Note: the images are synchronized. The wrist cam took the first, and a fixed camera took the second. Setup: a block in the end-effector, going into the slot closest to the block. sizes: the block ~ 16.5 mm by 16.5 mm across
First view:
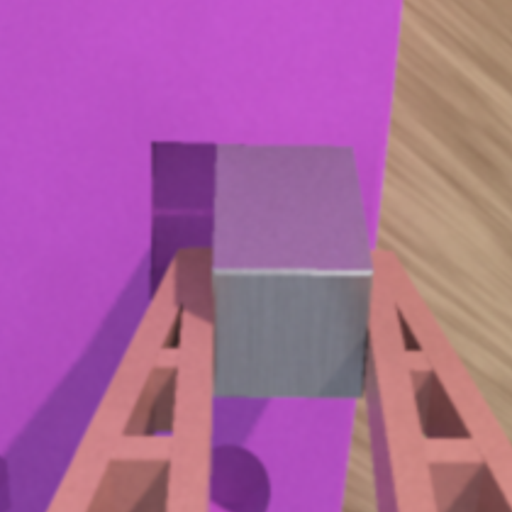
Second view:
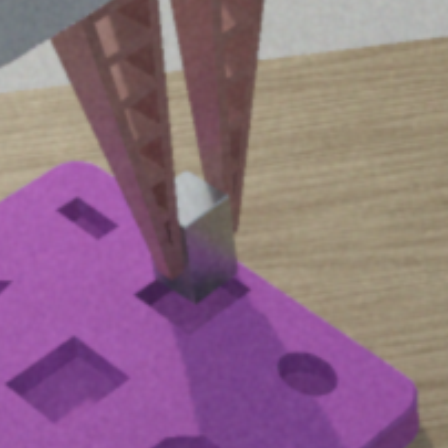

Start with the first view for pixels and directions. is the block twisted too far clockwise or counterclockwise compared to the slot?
counterclockwise

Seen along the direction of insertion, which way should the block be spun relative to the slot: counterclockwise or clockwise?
It should be spun clockwise.

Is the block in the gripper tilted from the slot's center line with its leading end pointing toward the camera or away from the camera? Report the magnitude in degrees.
0°

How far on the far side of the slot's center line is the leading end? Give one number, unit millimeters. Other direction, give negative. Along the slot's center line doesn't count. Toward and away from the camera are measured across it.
-3

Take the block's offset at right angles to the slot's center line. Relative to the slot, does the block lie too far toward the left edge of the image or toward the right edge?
It lies too far toward the right edge.

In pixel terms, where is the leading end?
(283, 202)

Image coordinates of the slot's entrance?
(242, 226)

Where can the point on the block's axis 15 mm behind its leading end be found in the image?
(287, 265)

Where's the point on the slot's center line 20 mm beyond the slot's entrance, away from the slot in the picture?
(242, 314)

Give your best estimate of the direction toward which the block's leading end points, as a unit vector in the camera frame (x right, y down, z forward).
[0.04, -0.62, 0.79]

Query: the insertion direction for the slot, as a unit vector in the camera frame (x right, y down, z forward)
[0.04, -0.62, 0.79]

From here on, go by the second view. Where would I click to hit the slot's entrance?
(192, 292)

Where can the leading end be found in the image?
(196, 276)

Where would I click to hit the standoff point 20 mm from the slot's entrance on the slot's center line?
(184, 240)

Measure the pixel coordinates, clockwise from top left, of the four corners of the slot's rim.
(133, 294), (195, 251), (252, 289), (189, 335)

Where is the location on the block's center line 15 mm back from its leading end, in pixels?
(191, 237)

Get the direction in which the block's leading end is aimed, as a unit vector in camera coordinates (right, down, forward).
[0.02, 0.76, 0.65]

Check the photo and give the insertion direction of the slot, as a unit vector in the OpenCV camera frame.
[0.02, 0.76, 0.65]

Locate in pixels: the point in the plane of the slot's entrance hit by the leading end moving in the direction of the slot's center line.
(196, 276)

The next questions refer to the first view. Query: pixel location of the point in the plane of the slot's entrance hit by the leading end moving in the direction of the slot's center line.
(283, 202)
